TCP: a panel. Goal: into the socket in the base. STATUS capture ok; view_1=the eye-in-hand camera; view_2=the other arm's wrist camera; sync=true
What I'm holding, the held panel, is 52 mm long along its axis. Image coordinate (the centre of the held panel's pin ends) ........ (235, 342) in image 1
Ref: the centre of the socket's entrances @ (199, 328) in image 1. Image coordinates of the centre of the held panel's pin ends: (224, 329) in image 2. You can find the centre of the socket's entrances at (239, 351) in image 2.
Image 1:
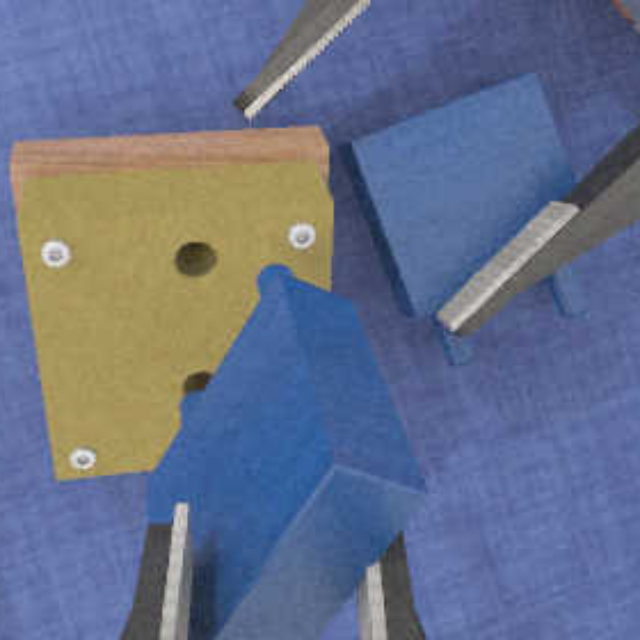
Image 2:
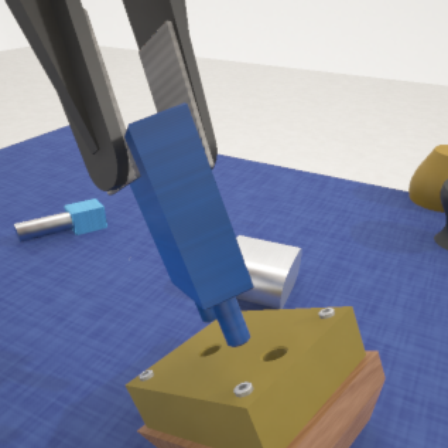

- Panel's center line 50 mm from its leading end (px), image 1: (282, 596)
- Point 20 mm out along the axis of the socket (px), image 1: (209, 401)
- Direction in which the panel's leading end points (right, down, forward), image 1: [-0.17, -0.48, 0.86]
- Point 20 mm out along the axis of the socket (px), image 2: (215, 290)
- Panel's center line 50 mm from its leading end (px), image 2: (149, 143)
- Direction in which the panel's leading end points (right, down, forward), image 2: [0.36, 0.87, 0.34]
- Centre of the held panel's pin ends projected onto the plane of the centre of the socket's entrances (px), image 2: (237, 361)
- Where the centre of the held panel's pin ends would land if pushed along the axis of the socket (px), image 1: (228, 307)
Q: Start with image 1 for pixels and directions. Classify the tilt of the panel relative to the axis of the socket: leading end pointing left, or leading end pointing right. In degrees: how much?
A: 0°
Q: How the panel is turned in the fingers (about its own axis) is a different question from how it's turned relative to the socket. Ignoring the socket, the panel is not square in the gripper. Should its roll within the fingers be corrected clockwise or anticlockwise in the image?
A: Anticlockwise
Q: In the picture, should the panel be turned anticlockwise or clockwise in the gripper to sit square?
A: anticlockwise
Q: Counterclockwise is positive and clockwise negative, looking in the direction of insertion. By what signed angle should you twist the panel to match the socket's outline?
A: +29°
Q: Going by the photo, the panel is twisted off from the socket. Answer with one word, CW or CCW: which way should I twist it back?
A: CCW
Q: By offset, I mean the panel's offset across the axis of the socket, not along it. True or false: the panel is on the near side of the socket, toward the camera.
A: True
